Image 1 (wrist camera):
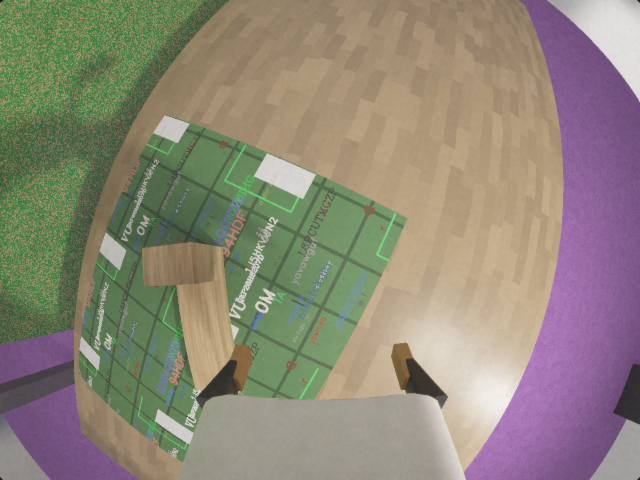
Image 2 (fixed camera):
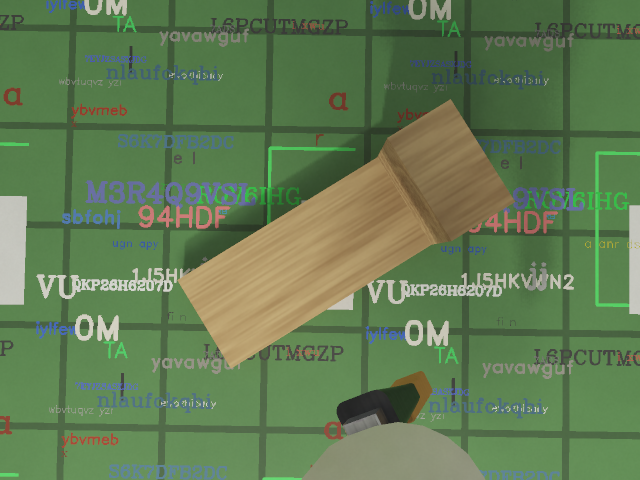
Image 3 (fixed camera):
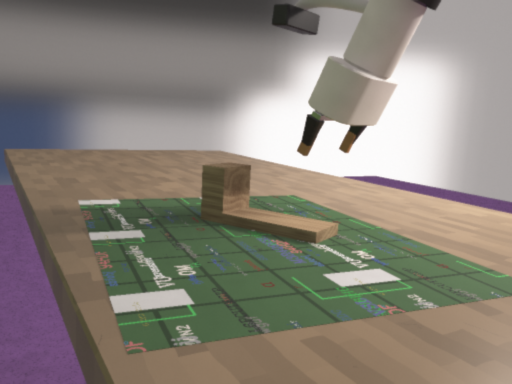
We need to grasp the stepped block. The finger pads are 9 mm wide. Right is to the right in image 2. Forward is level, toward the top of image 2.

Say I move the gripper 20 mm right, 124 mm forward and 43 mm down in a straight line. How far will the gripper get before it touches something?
About 58 mm
